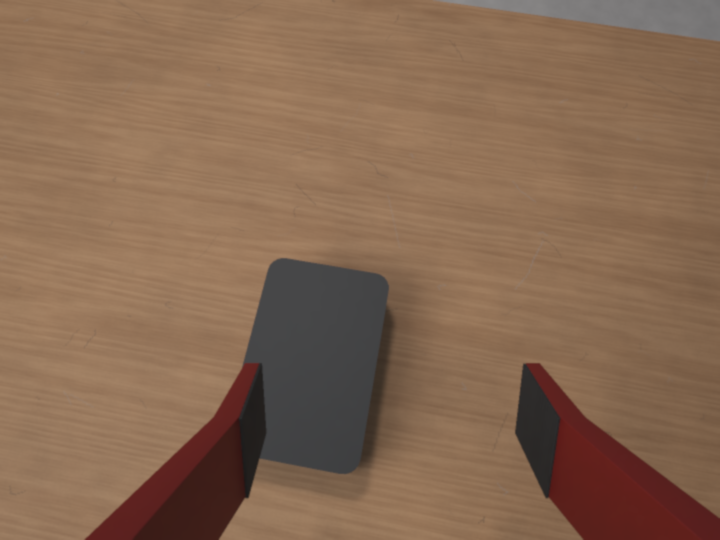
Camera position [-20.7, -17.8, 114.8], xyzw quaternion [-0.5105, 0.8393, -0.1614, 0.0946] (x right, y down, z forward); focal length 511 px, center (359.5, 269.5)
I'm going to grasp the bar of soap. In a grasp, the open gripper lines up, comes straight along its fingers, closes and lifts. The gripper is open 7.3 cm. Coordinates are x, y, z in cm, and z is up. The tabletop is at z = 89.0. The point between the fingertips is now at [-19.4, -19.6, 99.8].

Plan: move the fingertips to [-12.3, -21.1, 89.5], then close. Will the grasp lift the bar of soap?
No.

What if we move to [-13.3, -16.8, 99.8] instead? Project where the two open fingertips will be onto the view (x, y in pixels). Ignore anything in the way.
[106, 266] and [337, 266]

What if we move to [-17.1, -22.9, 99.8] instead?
[333, 280] and [566, 281]

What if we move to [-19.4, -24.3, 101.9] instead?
[414, 304] and [689, 305]

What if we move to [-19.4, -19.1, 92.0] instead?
[284, 428] and [455, 428]

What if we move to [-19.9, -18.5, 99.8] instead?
[236, 433] and [496, 433]

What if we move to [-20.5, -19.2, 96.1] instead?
[285, 446] and [496, 446]
